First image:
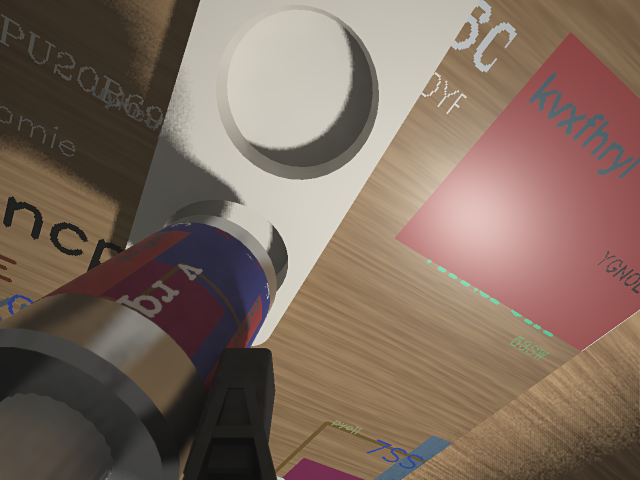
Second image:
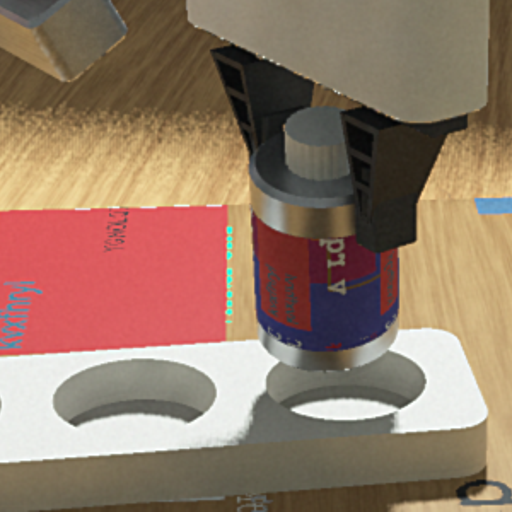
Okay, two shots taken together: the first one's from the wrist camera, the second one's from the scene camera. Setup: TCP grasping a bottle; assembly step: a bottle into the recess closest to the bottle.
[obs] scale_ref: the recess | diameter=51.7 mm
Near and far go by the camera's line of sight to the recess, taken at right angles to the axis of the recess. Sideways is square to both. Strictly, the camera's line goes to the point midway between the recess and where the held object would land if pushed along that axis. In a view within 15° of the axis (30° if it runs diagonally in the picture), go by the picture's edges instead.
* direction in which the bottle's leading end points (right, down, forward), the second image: [0.00, 0.85, 0.53]
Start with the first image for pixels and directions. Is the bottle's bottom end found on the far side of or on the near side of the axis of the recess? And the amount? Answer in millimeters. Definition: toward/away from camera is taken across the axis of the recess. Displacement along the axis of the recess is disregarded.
5.7 mm to the near side
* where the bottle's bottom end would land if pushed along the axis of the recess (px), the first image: (227, 248)
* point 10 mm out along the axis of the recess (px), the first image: (217, 273)
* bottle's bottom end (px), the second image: (328, 331)
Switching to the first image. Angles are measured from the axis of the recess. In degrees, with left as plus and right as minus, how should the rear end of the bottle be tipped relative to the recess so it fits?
-11.7°
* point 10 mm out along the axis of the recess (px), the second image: (345, 352)
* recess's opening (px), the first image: (224, 259)
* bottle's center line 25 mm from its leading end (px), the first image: (177, 315)
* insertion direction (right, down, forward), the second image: [0.00, 0.94, 0.34]
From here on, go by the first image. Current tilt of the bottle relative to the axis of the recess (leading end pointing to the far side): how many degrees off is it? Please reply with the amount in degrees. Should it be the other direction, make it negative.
2.4
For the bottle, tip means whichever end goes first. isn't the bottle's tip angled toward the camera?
no
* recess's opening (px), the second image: (345, 380)
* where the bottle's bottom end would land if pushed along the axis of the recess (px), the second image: (328, 382)
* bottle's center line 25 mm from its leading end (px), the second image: (326, 267)
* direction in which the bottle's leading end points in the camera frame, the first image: [0.16, -0.36, 0.92]
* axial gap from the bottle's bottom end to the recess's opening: 18.2 mm
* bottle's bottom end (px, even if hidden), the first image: (215, 274)
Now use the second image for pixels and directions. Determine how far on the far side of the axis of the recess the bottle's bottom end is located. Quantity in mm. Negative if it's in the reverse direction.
-1.2
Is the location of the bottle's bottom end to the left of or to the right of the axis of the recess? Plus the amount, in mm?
5.6 mm left
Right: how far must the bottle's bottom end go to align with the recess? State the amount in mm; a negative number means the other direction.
5.6
